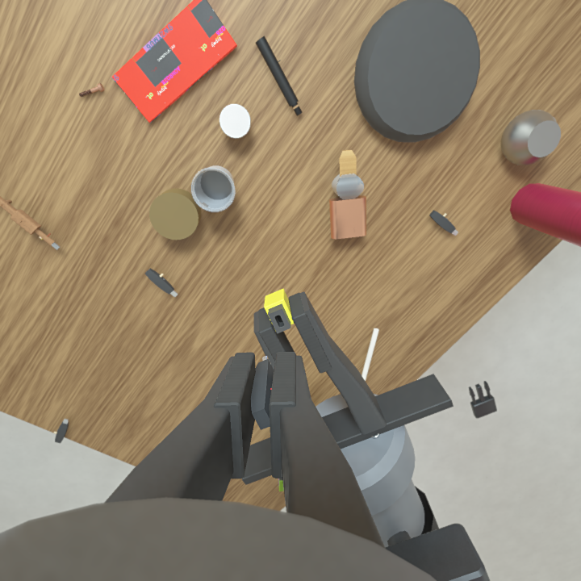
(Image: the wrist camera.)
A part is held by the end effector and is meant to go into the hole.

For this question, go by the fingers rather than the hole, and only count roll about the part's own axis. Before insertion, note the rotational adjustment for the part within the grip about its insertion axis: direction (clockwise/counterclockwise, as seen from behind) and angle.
Clockwise, 21°
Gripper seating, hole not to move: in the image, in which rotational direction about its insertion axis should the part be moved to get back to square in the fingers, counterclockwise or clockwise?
Clockwise
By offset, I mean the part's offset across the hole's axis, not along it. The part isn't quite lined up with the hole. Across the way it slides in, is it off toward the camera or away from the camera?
away
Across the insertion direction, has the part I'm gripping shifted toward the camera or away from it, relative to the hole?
It has shifted away from the camera.
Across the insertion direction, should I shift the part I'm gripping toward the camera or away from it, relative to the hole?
I should shift it toward the camera.
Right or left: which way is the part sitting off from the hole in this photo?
left
